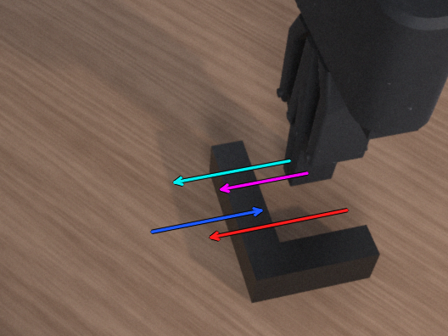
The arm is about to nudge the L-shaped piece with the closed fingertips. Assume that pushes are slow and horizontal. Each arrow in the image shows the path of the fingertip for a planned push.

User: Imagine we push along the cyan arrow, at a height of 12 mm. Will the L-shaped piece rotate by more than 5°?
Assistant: Yes.
